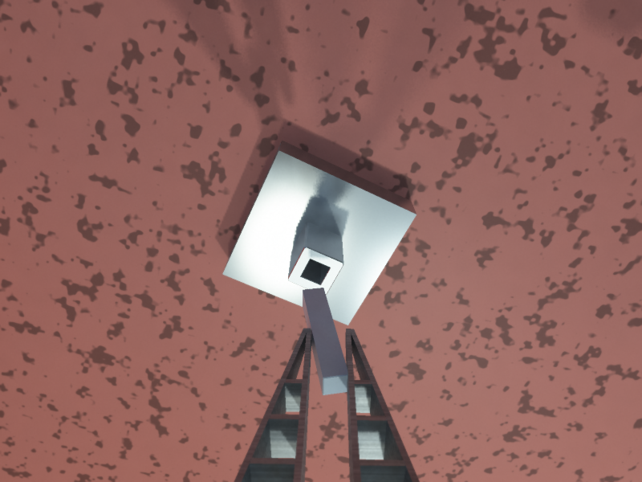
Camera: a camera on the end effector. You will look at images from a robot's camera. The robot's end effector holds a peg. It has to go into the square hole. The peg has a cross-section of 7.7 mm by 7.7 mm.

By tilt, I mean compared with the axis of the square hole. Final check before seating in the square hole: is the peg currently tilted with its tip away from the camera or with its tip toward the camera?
It is tilted with its tip 6.6° toward the camera.
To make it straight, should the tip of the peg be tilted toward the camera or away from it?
The tip should be tilted 6.6° away from the camera.
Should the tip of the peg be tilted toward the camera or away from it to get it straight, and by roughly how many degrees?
Away from the camera, 6.6°
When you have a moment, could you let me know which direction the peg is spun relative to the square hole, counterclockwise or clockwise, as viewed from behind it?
Counterclockwise
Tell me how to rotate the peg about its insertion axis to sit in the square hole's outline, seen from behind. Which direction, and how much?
Clockwise, 25.7 degrees
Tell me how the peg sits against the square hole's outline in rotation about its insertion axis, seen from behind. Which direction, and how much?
Counterclockwise, 25.7 degrees
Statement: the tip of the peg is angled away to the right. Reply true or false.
false
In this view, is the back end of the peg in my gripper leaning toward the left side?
No
